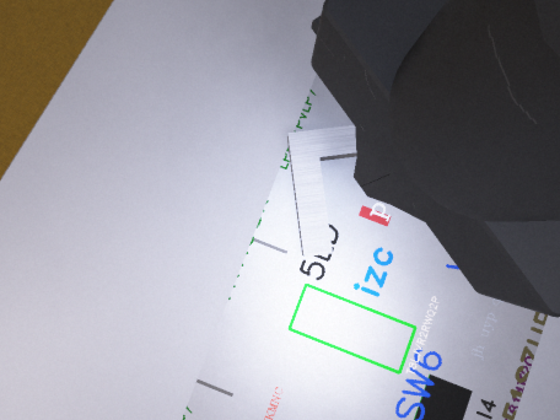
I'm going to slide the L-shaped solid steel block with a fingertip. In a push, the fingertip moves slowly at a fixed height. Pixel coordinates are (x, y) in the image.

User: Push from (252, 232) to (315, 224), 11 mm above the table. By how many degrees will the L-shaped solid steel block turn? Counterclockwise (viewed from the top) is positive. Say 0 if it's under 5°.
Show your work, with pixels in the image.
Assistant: In the image, it goes mostly right.
The center of mass is at (331, 170).
The push's line passes below the center of mass.
Pushing right, below the center of mass, turns it counterclockwise.
Answer: 17
